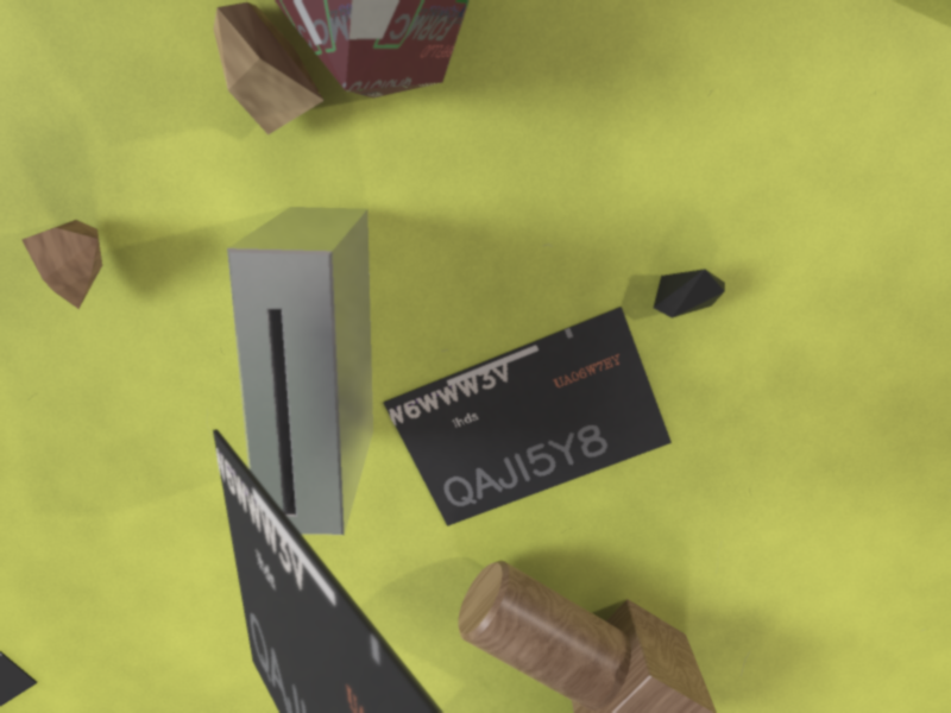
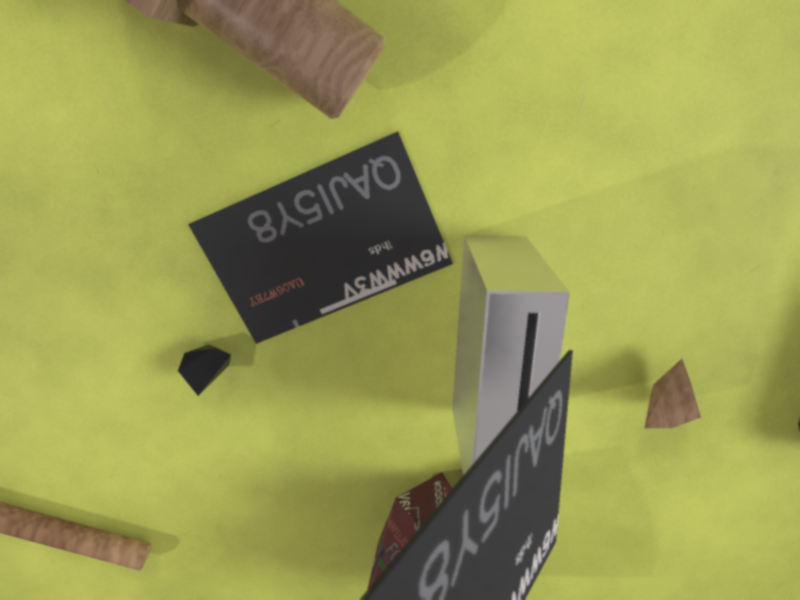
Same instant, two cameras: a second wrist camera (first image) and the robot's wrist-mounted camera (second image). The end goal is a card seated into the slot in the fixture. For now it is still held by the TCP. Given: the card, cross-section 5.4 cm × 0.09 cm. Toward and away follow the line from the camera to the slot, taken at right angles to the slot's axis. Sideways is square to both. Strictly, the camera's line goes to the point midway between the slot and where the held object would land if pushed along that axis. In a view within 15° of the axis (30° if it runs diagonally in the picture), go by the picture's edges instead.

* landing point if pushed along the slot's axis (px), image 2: [526, 370]
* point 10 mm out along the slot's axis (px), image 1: [272, 436]
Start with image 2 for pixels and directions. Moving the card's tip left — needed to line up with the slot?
yes
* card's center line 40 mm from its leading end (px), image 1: [312, 676]
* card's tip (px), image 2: [562, 452]
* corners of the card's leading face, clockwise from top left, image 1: [213, 436], [218, 435], [255, 653], [251, 655]
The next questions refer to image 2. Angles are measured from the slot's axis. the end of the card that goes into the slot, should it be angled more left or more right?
left
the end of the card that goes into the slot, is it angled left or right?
right
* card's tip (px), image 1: [235, 552]
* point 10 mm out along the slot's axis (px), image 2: [530, 415]
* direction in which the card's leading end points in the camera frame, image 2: [0.54, -0.33, 0.77]
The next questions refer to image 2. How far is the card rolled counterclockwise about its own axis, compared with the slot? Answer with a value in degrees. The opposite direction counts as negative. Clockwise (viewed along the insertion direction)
+3
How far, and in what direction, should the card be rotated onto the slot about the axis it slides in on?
3 degrees clockwise
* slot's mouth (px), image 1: [282, 418]
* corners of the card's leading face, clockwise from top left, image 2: [568, 354], [572, 355], [556, 537], [553, 536]
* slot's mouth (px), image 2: [523, 398]
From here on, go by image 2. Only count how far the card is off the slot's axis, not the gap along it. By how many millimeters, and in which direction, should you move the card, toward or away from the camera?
8.8 mm away from the camera
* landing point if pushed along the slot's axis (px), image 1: [285, 452]
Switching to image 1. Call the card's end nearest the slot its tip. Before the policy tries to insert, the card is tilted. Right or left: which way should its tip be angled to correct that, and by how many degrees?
Right, 28 degrees
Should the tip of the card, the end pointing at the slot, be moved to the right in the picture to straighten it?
Yes
